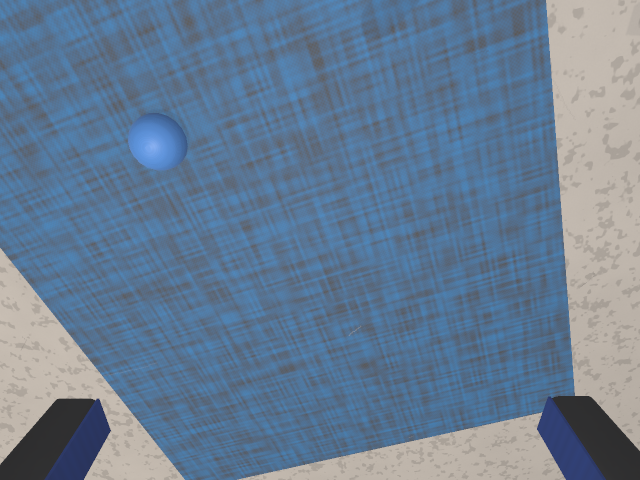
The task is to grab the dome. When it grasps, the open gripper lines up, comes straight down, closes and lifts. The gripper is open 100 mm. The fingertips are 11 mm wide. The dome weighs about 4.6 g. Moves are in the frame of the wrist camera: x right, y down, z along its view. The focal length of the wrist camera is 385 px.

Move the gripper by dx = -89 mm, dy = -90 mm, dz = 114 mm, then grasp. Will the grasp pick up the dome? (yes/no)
no

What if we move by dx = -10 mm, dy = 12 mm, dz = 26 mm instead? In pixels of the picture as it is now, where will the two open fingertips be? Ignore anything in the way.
(119, 415) and (456, 414)

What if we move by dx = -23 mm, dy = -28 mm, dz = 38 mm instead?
(100, 277) and (406, 275)

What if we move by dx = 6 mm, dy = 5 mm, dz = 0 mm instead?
(133, 434) and (569, 432)

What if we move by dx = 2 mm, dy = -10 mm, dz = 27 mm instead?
(160, 339) and (495, 337)

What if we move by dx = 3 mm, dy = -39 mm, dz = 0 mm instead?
(118, 242) and (554, 240)
